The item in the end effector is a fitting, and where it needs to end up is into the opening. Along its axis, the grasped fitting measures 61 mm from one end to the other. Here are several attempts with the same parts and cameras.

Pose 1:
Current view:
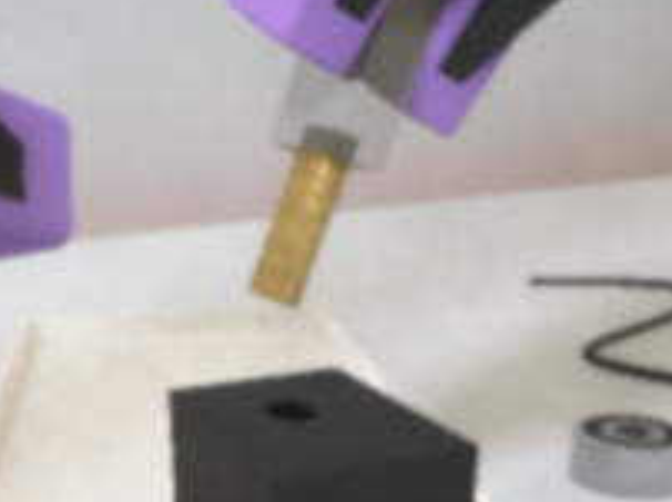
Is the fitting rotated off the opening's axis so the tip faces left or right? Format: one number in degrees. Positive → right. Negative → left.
-20
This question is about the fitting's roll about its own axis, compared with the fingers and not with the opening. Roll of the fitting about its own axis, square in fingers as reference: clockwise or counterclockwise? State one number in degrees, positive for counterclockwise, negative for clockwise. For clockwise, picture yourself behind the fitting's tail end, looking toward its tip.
0
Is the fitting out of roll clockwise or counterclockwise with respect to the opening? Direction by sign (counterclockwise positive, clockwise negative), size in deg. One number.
11
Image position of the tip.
(271, 300)
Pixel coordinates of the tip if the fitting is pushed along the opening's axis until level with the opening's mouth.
(272, 417)
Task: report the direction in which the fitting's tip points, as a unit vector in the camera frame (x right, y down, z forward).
[-0.33, 0.92, 0.19]

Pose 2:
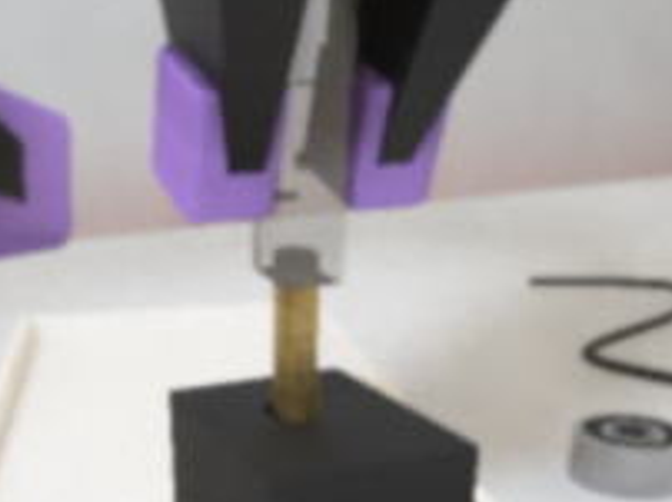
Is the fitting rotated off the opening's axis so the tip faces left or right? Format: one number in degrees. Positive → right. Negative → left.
0
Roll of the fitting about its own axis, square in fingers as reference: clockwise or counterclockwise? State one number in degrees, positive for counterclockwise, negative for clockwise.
-8
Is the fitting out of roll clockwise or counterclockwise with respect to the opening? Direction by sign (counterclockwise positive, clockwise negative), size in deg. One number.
-8
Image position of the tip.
(294, 413)
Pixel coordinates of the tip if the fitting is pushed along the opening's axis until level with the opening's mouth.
(294, 414)
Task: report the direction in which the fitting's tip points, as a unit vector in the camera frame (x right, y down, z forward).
[0.03, 0.92, 0.38]

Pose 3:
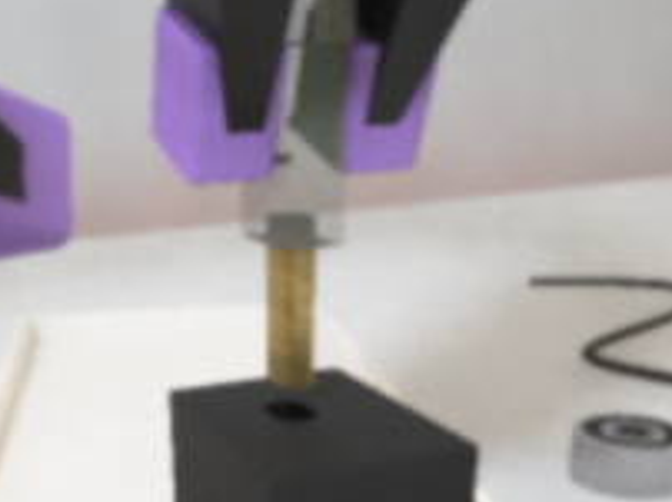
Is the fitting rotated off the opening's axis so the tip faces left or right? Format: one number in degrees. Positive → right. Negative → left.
0
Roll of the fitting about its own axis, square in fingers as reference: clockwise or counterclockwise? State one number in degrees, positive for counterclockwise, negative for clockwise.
0
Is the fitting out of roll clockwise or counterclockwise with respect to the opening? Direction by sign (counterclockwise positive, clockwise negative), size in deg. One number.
0
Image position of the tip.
(290, 380)
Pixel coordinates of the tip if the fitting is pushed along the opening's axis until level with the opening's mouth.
(290, 411)
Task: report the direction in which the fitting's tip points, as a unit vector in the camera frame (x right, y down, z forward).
[0.03, 0.93, 0.37]

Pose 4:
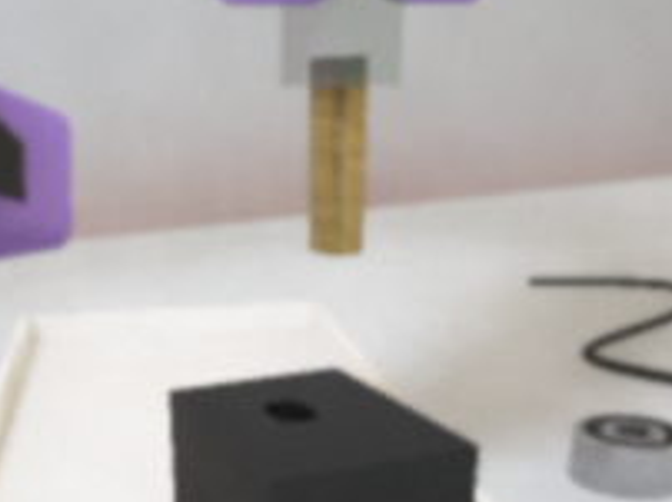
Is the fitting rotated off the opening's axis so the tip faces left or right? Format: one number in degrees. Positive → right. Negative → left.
0
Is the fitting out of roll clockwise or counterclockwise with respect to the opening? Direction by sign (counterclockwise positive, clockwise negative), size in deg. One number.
0
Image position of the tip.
(335, 251)
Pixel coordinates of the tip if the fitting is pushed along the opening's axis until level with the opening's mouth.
(331, 427)
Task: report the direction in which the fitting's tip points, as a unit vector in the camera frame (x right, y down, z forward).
[0.03, 0.93, 0.37]

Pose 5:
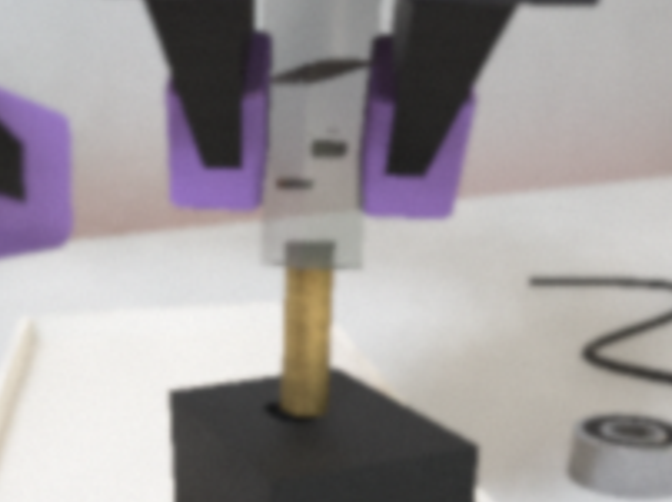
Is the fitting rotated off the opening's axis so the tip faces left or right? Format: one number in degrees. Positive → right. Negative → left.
-2
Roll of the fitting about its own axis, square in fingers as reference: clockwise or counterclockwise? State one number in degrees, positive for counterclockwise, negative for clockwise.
22
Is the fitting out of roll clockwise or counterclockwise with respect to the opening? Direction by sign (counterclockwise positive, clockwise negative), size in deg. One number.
-3
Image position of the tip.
(304, 410)
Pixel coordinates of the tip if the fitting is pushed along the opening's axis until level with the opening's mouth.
(303, 421)
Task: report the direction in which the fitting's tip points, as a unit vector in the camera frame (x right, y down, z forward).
[-0.01, 0.97, 0.25]

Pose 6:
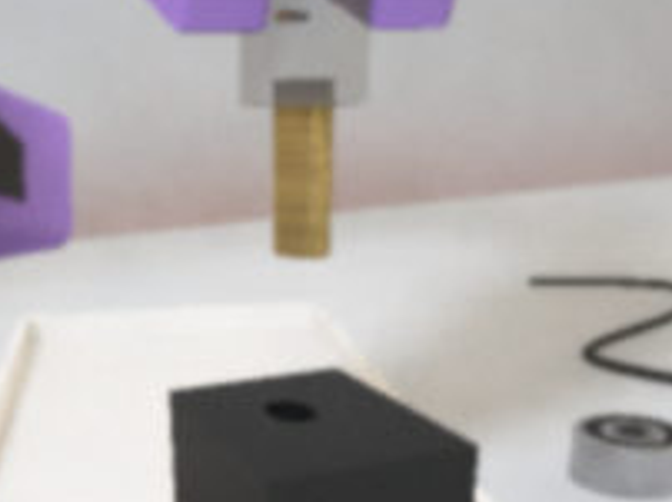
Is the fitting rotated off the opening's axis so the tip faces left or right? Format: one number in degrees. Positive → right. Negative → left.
0
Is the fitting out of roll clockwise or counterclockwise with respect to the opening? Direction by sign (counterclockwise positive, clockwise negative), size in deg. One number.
28
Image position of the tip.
(301, 255)
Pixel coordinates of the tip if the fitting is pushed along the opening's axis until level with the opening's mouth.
(300, 403)
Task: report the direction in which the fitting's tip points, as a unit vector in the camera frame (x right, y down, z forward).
[0.03, 0.92, 0.38]

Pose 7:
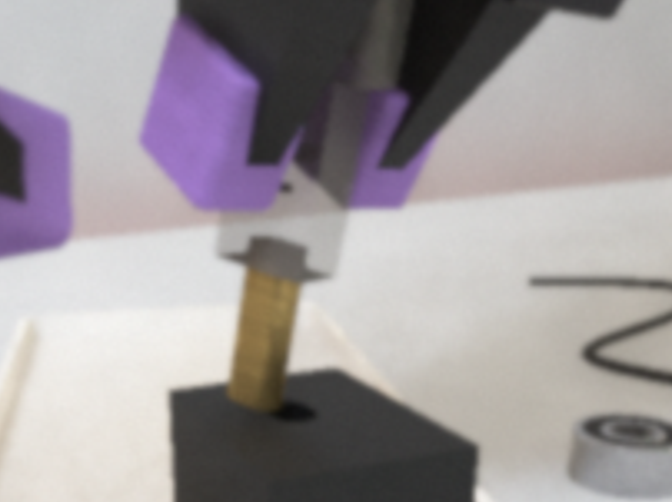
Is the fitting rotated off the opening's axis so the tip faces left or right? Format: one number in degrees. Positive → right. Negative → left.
-9
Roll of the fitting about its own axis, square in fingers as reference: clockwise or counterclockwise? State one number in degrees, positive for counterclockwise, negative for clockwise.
14
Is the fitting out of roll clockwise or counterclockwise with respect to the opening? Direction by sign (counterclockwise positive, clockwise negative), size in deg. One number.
29
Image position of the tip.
(253, 400)
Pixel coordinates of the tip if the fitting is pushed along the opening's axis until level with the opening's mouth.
(253, 411)
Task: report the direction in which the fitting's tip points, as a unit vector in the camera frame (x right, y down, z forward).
[-0.12, 0.90, 0.43]

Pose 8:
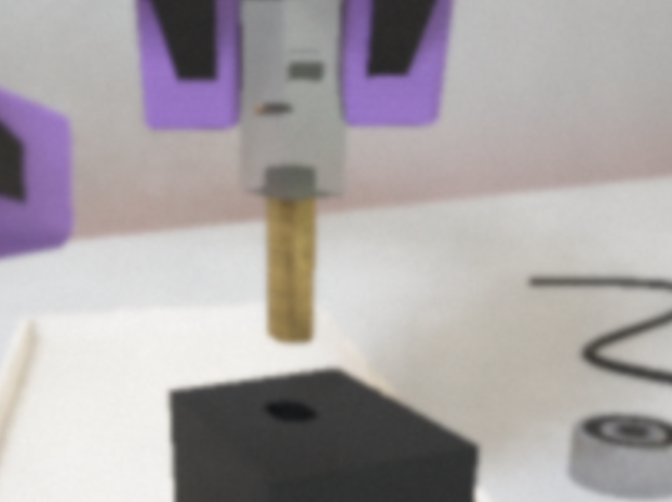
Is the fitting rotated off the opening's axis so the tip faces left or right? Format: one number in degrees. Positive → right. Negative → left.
0
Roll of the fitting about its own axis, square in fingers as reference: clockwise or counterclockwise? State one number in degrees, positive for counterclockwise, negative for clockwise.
23
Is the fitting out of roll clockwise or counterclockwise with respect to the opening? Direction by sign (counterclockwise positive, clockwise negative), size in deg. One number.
0
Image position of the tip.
(290, 337)
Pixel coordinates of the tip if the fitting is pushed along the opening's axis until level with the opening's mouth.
(290, 411)
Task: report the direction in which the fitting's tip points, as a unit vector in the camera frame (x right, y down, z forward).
[0.03, 0.93, 0.37]
